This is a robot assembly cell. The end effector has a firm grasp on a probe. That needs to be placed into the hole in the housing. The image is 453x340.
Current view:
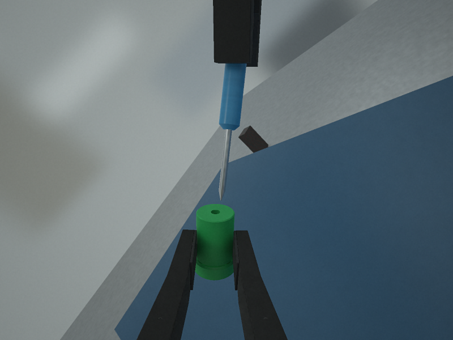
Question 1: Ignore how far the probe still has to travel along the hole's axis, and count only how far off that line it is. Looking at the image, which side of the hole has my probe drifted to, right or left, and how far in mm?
Right, 2.4 mm
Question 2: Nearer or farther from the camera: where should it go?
farther
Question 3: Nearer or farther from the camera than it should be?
nearer
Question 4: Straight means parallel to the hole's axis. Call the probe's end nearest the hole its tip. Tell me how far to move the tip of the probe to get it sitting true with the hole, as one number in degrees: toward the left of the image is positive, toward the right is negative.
-5°
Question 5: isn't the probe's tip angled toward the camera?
yes
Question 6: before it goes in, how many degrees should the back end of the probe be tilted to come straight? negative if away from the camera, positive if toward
+14°
